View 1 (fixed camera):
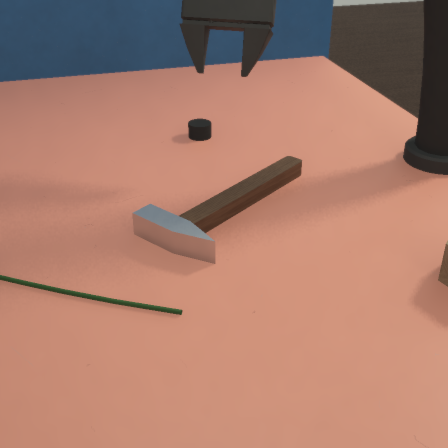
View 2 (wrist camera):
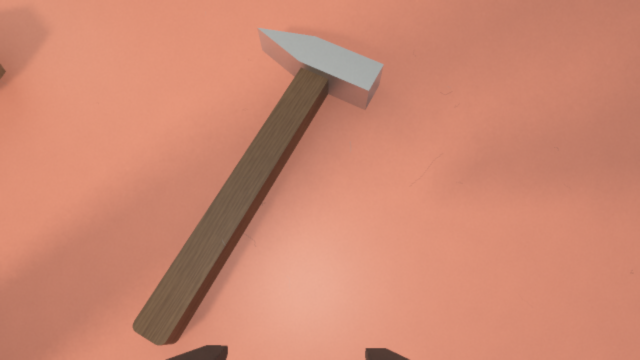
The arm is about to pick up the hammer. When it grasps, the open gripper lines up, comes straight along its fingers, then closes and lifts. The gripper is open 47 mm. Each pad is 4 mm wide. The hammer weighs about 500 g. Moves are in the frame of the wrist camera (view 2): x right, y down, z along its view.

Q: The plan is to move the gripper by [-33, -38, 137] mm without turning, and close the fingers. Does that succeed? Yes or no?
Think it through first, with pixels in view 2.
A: Open fingertips: [228, 208] and [295, 209]
Their height above the table: 6 mm
Way in: a finger hits the hammer at [221, 214].
Answer: No

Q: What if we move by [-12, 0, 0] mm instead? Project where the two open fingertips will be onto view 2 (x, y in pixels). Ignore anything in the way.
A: [193, 350] and [330, 352]

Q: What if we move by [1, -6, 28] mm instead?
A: [246, 304] and [358, 306]

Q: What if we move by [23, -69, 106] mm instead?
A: [306, 162] and [382, 163]
